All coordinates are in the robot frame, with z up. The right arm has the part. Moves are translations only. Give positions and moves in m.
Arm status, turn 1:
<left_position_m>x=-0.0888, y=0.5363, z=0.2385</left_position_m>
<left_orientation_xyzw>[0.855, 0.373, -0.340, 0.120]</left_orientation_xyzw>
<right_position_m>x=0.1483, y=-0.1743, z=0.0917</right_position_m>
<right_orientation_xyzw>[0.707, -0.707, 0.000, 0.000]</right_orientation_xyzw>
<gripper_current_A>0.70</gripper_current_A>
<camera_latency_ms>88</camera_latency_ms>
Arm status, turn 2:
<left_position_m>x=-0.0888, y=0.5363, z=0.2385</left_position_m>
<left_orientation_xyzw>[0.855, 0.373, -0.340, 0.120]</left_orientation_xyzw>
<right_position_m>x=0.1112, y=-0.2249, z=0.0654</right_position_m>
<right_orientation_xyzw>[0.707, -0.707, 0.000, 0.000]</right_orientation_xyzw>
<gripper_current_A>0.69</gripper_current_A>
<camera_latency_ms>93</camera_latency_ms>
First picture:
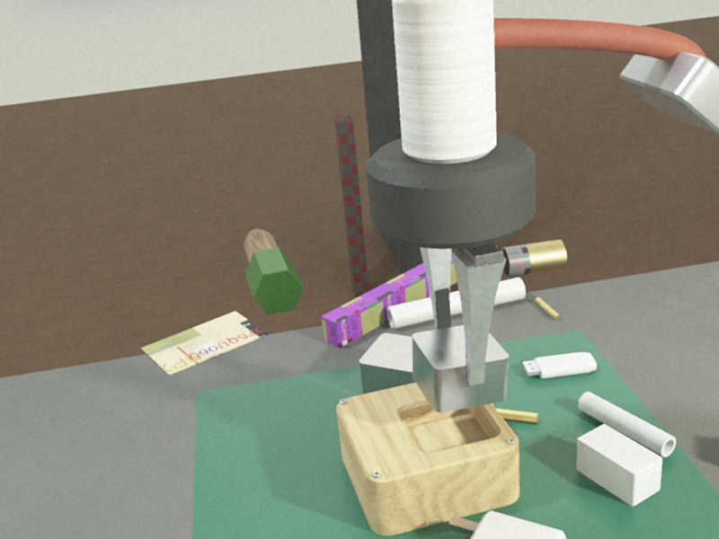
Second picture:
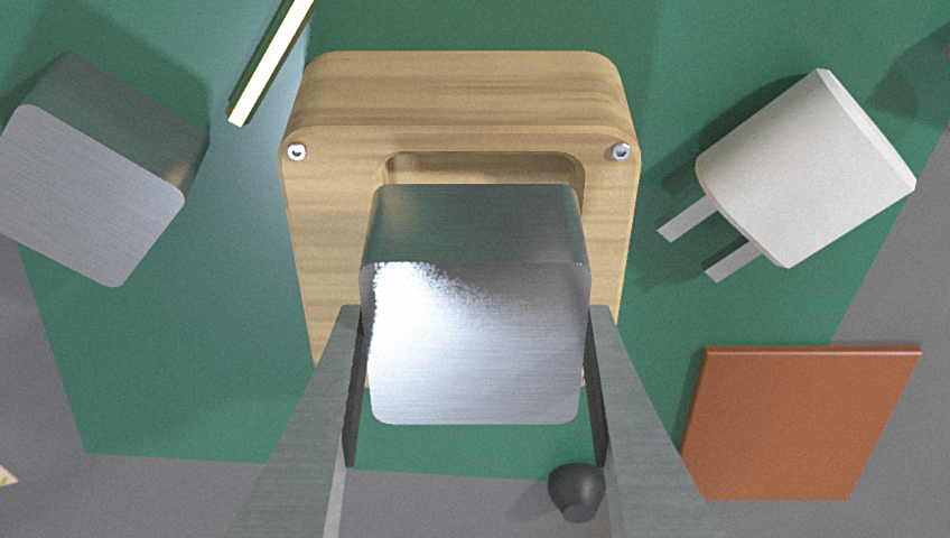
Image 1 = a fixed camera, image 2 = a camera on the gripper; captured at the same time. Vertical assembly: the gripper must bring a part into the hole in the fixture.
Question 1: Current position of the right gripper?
x=0.1112, y=-0.2249, z=0.0654
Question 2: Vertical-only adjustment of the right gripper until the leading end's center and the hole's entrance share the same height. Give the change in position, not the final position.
x=0.0000, y=0.0000, z=-0.0203
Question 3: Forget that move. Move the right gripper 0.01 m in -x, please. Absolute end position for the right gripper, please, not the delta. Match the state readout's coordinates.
x=0.1012, y=-0.2249, z=0.0654
